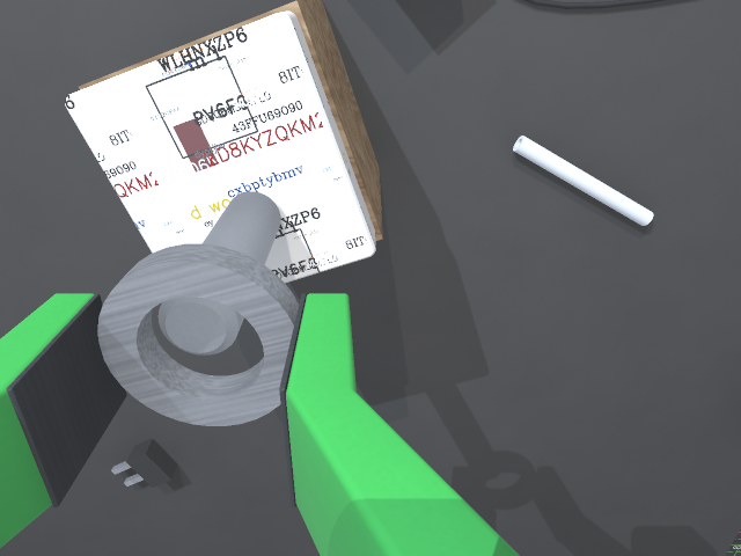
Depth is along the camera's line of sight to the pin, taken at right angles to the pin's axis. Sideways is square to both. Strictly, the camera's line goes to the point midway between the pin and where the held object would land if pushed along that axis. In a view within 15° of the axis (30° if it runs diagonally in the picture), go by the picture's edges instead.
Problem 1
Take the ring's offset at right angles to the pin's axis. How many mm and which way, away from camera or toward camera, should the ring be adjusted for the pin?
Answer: 3.1 mm away from the camera.

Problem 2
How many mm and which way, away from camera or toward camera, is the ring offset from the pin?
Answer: 3.1 mm toward the camera.

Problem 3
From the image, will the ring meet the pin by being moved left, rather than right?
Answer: Yes
